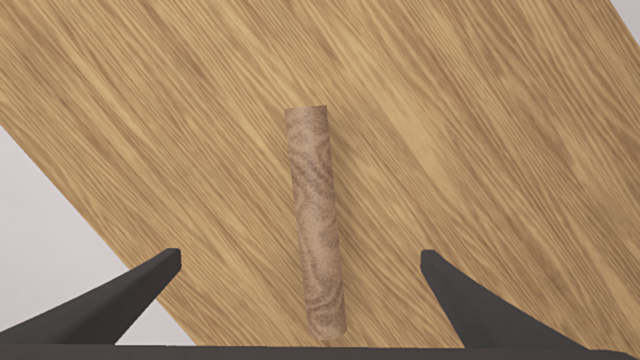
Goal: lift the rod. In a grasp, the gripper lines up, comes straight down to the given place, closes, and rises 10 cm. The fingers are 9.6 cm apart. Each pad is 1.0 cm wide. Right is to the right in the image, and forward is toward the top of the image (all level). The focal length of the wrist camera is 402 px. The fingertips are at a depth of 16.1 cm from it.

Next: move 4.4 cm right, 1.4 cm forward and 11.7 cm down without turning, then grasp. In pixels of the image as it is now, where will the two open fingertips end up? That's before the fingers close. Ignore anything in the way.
(304, 178) and (446, 179)

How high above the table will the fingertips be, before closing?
1.6 cm

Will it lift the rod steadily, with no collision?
No.
